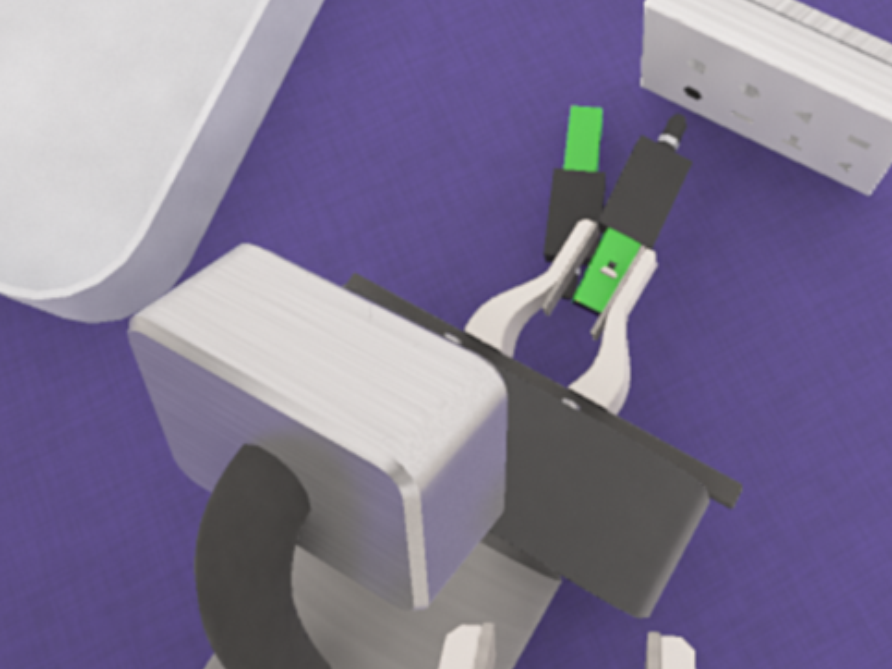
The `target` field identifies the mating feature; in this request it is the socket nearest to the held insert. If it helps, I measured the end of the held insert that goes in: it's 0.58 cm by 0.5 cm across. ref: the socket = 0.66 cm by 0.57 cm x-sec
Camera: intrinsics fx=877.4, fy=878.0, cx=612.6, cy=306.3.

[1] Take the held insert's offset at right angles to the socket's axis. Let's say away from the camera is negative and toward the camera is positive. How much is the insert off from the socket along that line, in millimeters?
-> -2.7 mm
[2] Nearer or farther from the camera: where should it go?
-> nearer
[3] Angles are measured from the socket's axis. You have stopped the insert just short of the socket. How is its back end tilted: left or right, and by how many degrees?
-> Right, 4°
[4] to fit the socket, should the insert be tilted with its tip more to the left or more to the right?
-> right
